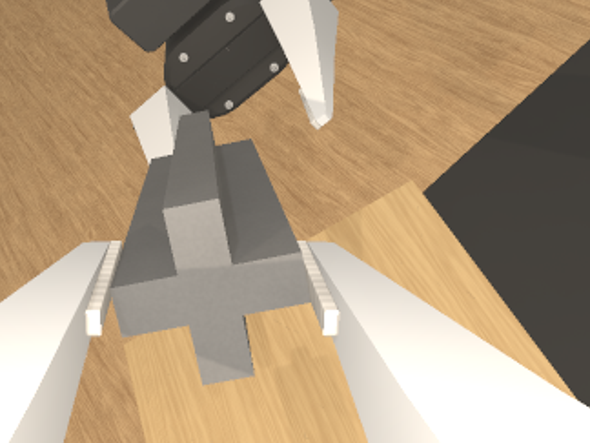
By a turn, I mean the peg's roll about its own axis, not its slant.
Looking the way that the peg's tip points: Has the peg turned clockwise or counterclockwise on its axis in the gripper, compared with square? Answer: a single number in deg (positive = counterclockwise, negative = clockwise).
11.6
